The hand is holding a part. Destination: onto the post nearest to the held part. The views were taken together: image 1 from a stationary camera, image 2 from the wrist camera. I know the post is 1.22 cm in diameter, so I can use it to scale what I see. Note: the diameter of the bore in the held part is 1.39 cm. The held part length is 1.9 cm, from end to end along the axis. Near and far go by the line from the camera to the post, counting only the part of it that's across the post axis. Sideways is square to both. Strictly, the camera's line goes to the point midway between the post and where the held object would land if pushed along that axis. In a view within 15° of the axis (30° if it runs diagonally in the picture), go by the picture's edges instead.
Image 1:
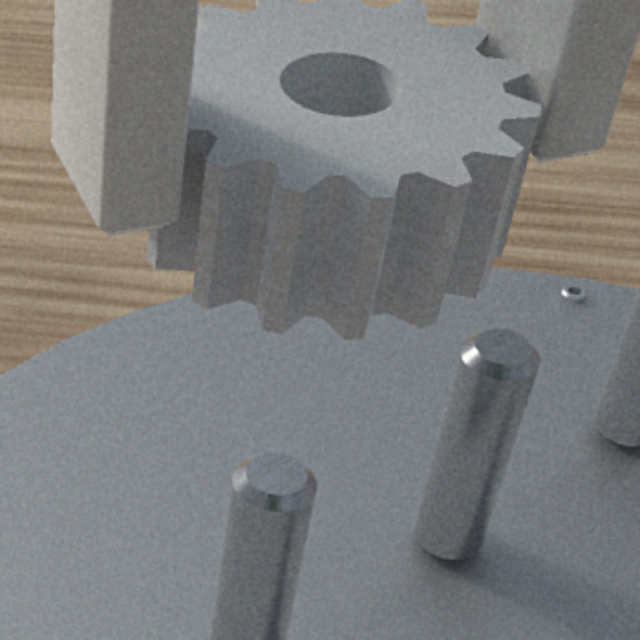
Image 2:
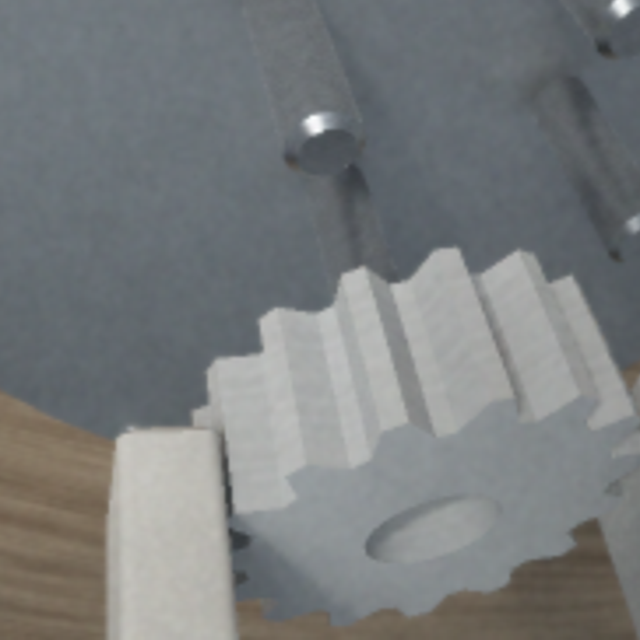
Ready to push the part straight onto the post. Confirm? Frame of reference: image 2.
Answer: Yes. It's lined up and straight, so guide it straight on.
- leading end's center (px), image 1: (316, 223)
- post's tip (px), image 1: (276, 473)
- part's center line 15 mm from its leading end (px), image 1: (335, 114)
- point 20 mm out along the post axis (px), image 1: (294, 363)
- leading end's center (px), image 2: (396, 388)
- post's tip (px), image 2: (327, 153)
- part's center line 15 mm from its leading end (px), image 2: (425, 499)
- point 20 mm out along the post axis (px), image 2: (358, 253)
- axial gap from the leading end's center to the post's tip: 42.0 mm
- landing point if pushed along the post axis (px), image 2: (326, 151)
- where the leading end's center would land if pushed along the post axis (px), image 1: (274, 472)

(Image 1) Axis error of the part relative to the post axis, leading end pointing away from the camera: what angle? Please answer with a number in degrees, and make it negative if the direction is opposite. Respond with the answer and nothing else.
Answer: 0
